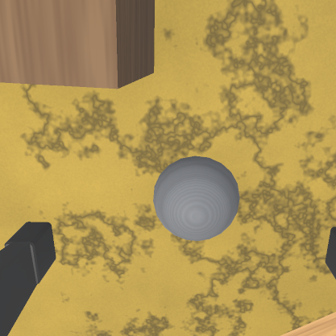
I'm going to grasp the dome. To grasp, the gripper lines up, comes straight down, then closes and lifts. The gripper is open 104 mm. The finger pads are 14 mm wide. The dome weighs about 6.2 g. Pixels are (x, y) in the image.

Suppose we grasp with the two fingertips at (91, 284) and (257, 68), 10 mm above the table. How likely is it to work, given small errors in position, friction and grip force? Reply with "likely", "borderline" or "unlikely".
unlikely
